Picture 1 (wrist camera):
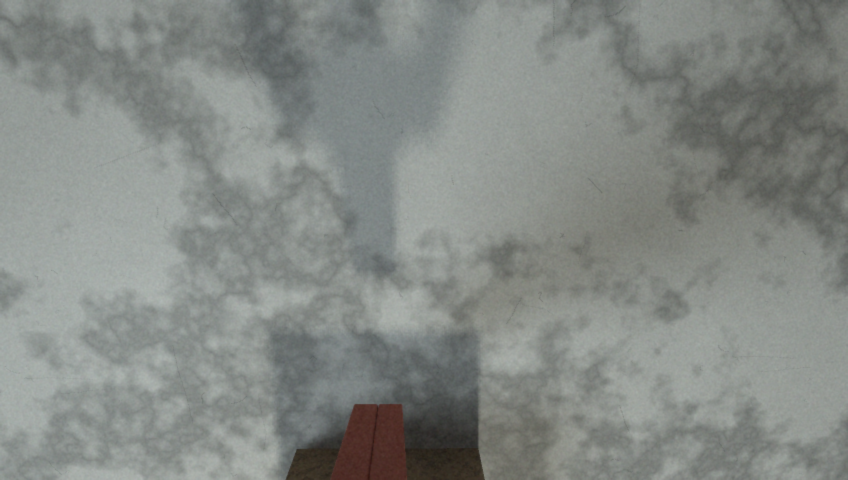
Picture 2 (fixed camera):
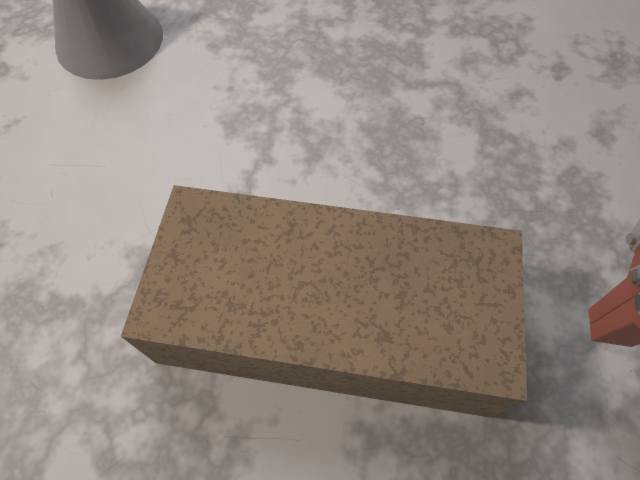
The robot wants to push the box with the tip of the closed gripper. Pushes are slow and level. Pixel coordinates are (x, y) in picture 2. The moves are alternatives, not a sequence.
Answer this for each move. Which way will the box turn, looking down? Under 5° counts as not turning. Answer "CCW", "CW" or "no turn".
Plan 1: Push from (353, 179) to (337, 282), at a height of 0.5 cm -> no turn
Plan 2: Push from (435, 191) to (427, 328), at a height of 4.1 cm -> CW
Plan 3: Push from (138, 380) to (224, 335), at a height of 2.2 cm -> CW
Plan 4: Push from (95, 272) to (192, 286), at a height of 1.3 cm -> no turn
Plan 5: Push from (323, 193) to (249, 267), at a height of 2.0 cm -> CCW
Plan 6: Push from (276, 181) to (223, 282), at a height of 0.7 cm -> CCW
